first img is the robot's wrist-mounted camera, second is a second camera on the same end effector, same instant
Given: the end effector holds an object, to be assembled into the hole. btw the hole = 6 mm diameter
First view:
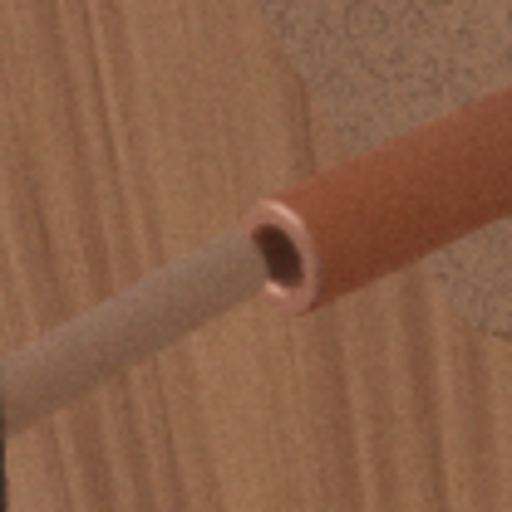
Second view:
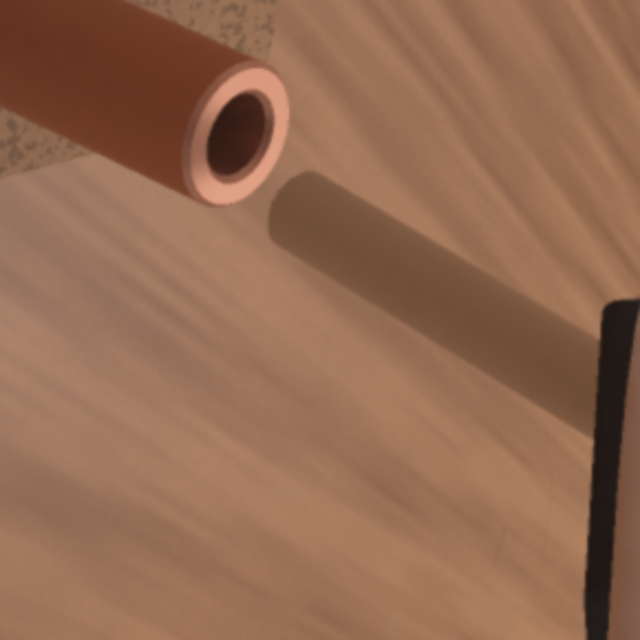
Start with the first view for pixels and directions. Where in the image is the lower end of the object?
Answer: (246, 260)

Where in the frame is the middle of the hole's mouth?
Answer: (276, 260)

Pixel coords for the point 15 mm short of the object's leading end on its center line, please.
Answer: (113, 337)

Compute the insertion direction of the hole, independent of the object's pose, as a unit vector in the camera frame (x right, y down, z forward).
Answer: [0.84, -0.42, 0.34]

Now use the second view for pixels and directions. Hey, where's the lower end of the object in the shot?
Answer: (292, 205)

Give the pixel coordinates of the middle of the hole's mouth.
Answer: (240, 137)

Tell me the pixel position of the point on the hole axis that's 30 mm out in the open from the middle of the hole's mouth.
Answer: (600, 305)

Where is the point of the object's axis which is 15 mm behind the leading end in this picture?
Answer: (454, 303)

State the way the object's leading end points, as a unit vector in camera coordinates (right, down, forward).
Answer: [-0.79, -0.49, 0.37]

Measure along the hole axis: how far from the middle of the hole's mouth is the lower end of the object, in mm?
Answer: 4.8 mm

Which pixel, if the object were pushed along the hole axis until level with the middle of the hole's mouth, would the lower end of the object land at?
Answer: (239, 180)

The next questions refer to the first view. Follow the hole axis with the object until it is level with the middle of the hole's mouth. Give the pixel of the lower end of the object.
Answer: (290, 239)

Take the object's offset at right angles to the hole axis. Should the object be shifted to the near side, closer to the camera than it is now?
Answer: No

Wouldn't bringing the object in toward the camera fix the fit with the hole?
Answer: No

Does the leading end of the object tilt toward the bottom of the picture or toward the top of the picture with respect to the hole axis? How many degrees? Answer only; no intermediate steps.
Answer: 3.7° up

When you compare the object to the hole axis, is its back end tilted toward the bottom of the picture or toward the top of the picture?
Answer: Down

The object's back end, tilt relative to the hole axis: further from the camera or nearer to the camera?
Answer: Nearer

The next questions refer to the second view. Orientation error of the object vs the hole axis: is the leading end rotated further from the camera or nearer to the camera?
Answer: Further

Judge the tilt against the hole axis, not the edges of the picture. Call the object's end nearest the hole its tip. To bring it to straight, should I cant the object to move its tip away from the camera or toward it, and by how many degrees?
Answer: Tip toward the camera, 2.5°
